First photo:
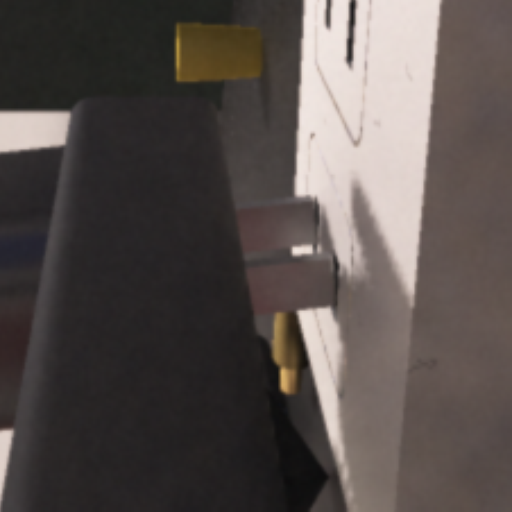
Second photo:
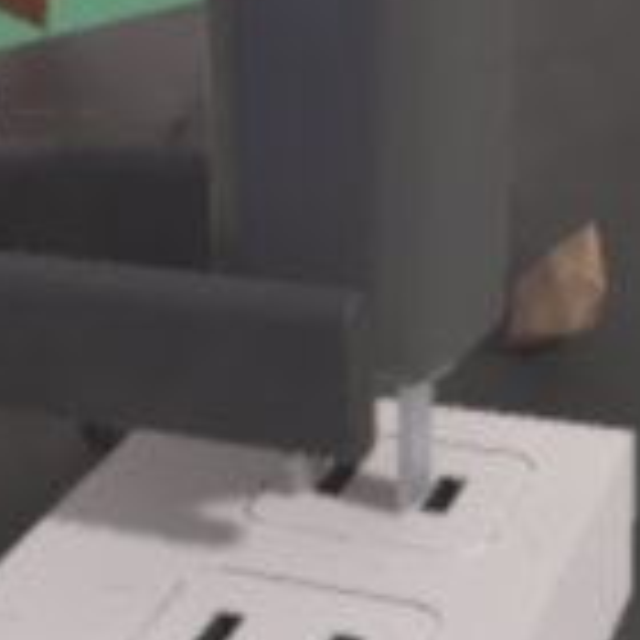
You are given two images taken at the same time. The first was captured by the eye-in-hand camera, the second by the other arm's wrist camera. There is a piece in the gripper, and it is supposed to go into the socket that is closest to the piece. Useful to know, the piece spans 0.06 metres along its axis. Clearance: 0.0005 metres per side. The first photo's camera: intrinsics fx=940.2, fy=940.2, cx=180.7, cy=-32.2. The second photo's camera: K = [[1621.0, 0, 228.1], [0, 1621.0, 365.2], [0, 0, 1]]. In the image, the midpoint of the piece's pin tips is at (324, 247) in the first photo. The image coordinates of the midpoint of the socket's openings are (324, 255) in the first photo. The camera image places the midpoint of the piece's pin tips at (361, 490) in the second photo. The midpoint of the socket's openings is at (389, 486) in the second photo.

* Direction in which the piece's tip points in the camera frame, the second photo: [0.03, 0.94, 0.35]
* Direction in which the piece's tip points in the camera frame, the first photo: [0.99, -0.11, -0.01]
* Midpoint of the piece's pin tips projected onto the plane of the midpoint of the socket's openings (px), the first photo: (329, 247)
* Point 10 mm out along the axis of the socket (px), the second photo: (384, 408)

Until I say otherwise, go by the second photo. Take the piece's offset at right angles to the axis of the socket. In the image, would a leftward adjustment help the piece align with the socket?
No

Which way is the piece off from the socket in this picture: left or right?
left
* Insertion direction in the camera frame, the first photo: [1.00, 0.00, 0.04]

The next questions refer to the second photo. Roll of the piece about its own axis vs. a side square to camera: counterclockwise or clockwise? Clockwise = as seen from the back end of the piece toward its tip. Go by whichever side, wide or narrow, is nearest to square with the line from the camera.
Clockwise

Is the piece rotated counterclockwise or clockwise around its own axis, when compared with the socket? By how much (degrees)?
1° clockwise
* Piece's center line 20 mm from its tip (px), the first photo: (160, 265)

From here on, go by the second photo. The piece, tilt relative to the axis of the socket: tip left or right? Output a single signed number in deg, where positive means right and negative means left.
-4

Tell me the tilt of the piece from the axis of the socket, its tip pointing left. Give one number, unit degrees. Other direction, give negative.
4
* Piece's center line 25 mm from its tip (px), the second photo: (360, 276)

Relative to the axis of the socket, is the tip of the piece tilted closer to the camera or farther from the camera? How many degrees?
6° closer

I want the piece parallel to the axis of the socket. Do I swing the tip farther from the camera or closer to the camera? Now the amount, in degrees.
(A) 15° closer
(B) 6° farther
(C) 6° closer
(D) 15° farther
B
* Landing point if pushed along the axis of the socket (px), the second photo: (361, 495)

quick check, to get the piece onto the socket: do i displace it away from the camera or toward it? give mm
away from the camera, 1.5 mm

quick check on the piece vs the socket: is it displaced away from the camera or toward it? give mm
toward the camera, 1.5 mm
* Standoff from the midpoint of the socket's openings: 0.6 mm
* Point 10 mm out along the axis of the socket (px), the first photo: (244, 256)

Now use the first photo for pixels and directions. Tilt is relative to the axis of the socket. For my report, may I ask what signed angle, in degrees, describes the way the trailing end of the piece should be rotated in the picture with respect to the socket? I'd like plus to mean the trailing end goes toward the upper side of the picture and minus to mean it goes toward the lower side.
+6°
